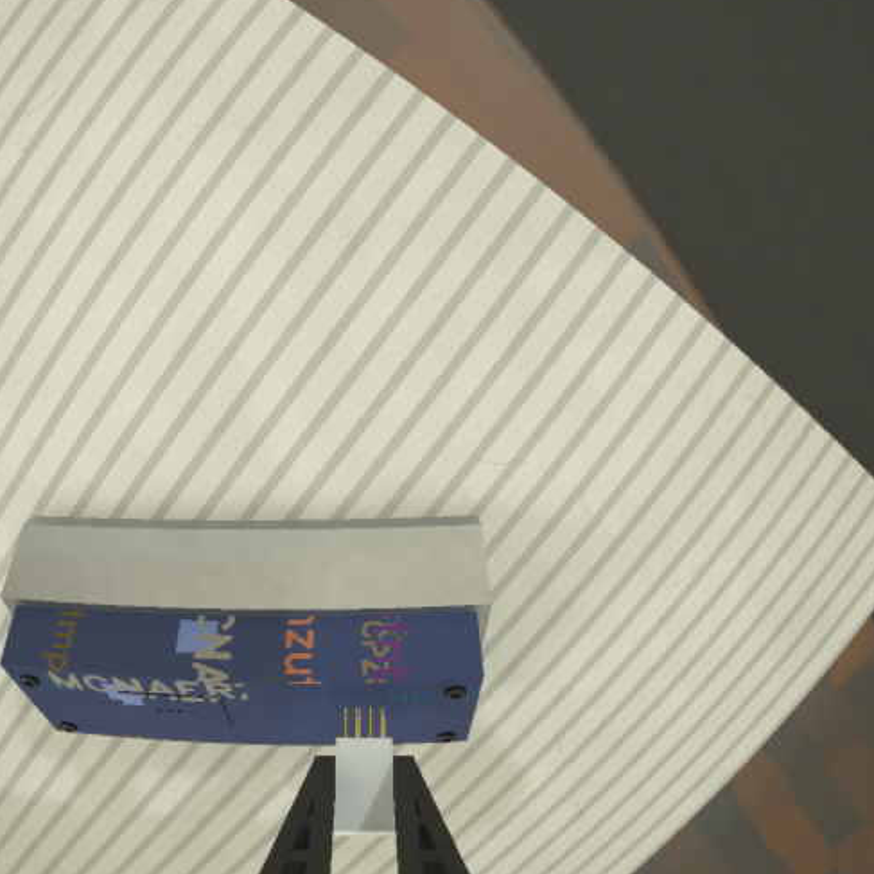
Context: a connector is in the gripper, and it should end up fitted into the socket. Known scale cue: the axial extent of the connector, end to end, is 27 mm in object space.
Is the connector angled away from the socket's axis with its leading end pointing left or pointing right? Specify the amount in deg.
0.5° right
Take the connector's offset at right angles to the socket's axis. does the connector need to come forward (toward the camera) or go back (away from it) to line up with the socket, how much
back, 13.3 mm
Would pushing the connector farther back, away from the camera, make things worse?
No
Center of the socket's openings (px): [175, 711]
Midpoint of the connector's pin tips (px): [364, 708]
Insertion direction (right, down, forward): [-0.01, -0.65, 0.76]
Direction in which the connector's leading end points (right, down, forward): [0.00, -0.67, 0.74]
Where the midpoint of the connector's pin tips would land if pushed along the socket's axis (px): [364, 702]
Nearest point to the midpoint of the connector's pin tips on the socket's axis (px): [174, 717]
